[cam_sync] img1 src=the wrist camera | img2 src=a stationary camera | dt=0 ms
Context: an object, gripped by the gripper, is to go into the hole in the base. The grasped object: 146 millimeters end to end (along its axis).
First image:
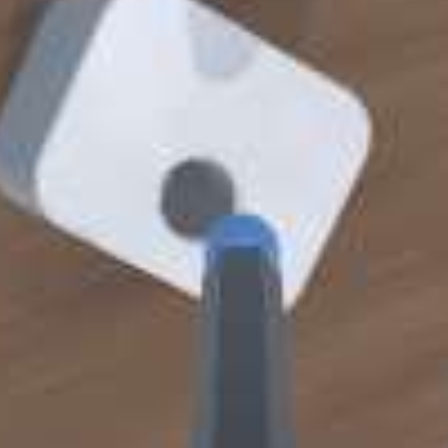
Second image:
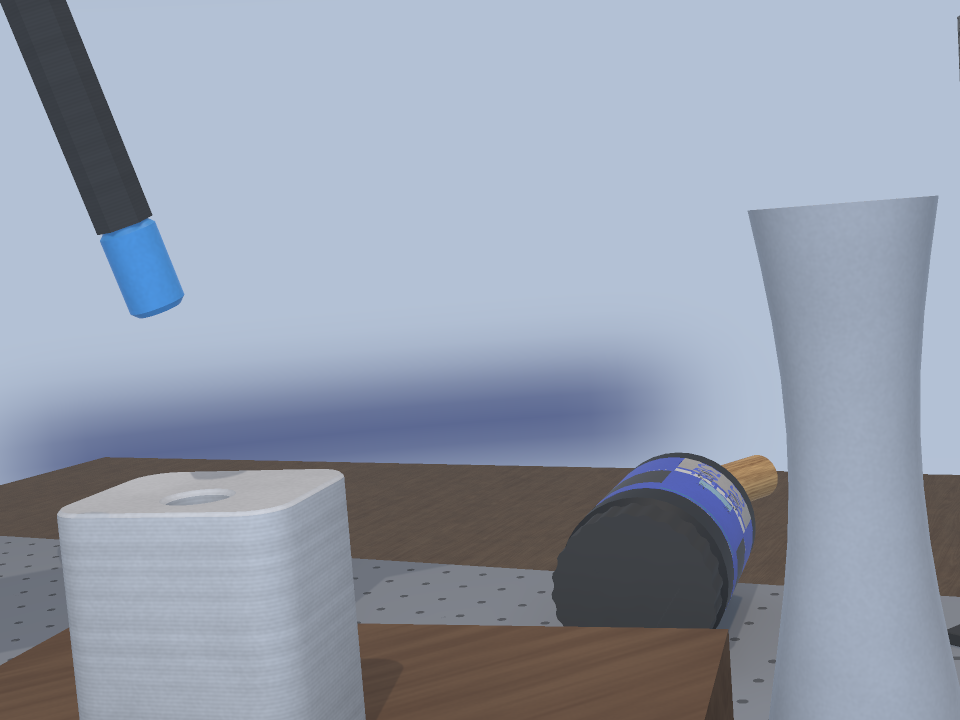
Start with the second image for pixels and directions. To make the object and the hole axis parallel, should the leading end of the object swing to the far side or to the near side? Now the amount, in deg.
7° to the near side

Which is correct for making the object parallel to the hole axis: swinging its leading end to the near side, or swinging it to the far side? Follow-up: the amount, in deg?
7° to the near side

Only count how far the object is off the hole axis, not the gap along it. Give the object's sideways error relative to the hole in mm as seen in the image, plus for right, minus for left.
-3.0 mm

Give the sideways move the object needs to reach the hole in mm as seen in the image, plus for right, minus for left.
+3.0 mm

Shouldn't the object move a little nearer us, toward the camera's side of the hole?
No

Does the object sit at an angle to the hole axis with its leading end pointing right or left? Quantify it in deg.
16° right

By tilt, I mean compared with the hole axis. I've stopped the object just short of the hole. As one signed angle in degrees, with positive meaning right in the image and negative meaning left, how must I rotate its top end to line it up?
16°
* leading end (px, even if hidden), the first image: (242, 248)
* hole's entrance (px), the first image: (200, 199)
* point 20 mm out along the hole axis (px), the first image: (238, 213)
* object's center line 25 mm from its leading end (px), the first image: (242, 305)
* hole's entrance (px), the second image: (197, 496)
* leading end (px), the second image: (159, 309)
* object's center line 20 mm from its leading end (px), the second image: (111, 192)
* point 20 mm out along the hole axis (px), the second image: (185, 378)
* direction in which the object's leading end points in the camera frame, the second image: [0.31, 0.91, 0.27]
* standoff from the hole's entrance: 31.8 mm
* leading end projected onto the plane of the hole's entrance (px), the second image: (179, 502)
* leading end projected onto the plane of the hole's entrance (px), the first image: (180, 223)
